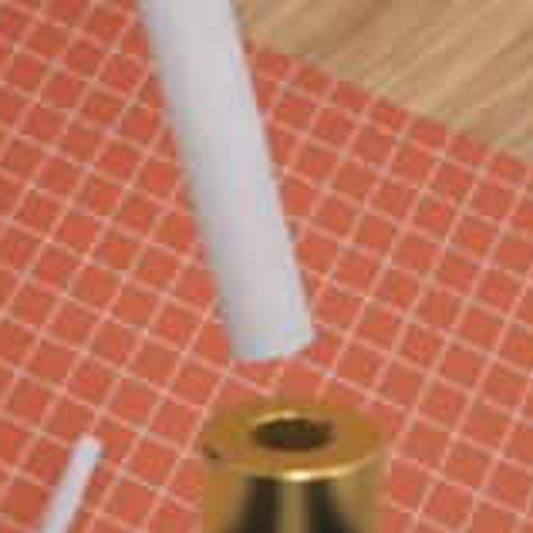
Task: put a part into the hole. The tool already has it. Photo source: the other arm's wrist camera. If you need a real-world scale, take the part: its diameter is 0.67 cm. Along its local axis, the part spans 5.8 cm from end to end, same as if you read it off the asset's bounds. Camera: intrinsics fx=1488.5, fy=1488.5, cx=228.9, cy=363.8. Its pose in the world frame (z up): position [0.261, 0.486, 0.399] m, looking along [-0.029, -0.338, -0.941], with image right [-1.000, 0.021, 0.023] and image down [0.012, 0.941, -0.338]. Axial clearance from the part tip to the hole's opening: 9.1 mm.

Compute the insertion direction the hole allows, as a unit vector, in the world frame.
[0.00, 0.74, -0.67]
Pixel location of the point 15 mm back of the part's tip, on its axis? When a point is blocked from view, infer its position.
(226,164)
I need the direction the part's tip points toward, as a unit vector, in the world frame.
[-0.25, 0.77, -0.59]
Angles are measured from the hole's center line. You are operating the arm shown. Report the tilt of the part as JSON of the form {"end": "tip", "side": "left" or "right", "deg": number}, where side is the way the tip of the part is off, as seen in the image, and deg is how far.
{"end": "tip", "side": "right", "deg": 15}
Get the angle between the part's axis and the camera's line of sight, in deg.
73
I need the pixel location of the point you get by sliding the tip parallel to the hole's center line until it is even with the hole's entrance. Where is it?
(271,448)
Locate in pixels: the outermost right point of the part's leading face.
(314,335)
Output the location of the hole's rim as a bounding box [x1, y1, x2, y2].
[248, 414, 333, 450]
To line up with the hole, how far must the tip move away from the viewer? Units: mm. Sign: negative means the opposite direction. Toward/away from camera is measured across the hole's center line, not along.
3
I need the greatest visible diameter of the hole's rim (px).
85
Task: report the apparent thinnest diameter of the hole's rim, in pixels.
36
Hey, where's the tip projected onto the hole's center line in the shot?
(293,330)
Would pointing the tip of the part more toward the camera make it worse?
Yes
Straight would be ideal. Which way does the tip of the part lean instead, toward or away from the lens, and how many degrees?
Toward the lens, 4°
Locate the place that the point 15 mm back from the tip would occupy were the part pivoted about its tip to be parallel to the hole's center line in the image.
(275,162)
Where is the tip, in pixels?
(273,345)
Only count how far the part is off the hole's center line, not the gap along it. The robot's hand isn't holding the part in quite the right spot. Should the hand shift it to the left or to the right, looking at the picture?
It should shift it to the right.
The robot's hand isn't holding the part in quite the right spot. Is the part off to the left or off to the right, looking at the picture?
It's off to the left.
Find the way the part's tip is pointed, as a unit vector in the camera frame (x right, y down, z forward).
[0.25, 0.92, 0.30]
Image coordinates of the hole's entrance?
(291,431)
